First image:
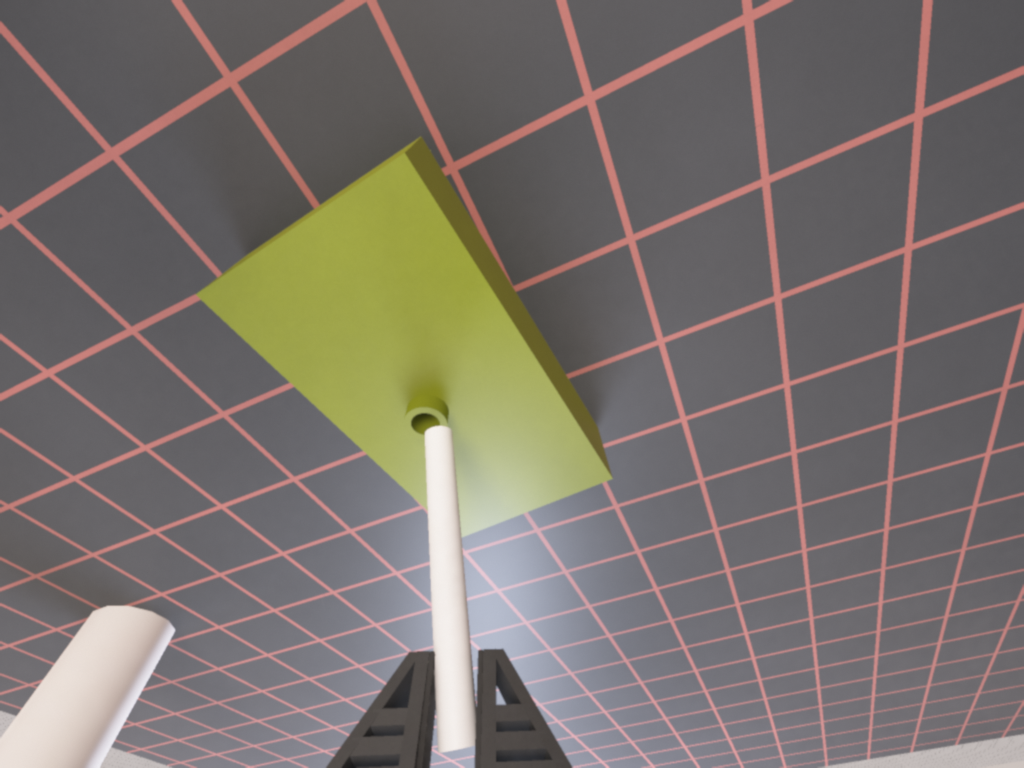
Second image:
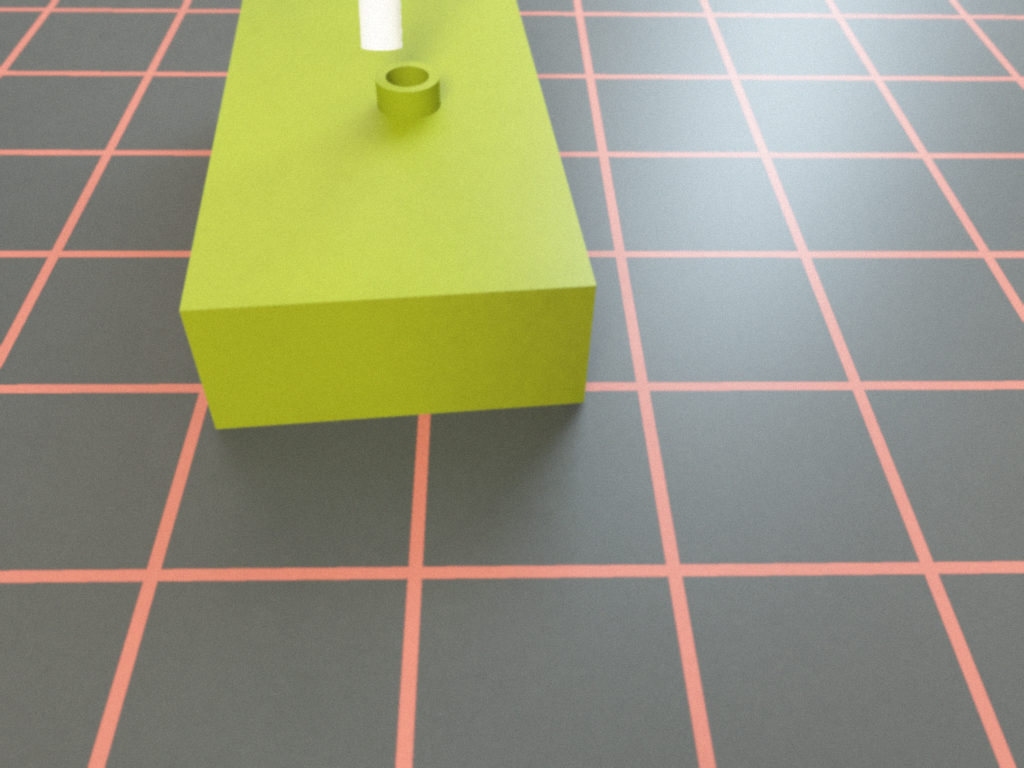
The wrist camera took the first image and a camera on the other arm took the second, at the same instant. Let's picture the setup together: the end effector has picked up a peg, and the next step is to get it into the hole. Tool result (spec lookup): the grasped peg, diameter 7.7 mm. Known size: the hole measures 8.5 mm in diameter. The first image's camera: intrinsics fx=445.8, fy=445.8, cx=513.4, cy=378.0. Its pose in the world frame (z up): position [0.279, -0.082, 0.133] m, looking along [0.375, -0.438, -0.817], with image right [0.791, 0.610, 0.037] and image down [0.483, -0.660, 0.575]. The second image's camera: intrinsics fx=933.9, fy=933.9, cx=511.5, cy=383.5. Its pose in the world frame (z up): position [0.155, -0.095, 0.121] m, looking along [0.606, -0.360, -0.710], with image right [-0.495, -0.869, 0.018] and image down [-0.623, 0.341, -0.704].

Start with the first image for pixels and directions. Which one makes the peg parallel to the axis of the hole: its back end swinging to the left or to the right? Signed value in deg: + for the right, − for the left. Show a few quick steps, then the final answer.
Leading end at (438, 433)
50 mm back along its center line: (451, 633)
If it were straight, that would be at (412, 611)
The difference has a component of 45.9 px to the right
At about 4.99 px/mm, that's 45.9 / 4.99 = 9.2 mm
Its back end leans asin(9.2 / 50) = 11° that way, so its leading end points to the left
Answer: -11

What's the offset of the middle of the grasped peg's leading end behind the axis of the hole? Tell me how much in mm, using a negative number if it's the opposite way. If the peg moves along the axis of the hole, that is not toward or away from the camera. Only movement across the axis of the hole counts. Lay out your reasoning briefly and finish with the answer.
The first image: leading end at (438, 433), hole at (425, 424)
The second image: leading end at (381, 47), hole at (407, 76)
Let g be the gap along the axis, d the offset away from the first image's camera, and s the offset to the right in the first image
s ≈ 4.1 mm
In the first image it looks 2.0 mm out along the axis: 0.67 g + 0.75 d - 0.02 s = 2.0
In the second image it looks -4.5 mm across the axis (right is positive): 0.67 d - 0.74 s = -4.5
Solving: g = 5.6 mm, d = -2.2 mm
Answer: -2.2

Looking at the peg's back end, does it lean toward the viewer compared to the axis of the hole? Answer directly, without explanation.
No

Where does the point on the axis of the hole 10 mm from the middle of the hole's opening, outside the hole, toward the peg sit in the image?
(420, 448)

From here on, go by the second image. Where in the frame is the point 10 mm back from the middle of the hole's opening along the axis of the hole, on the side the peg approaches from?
(404, 26)

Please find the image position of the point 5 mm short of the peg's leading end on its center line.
(380, 19)

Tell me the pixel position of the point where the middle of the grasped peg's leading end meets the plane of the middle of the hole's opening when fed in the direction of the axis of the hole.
(384, 74)

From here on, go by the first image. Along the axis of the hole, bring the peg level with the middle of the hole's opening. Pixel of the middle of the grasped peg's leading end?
(440, 420)

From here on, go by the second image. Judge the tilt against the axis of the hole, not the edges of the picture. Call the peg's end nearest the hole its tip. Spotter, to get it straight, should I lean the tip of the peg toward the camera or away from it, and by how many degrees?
Away from the camera, 18°

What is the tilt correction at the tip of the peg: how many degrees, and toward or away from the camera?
18° away from the camera
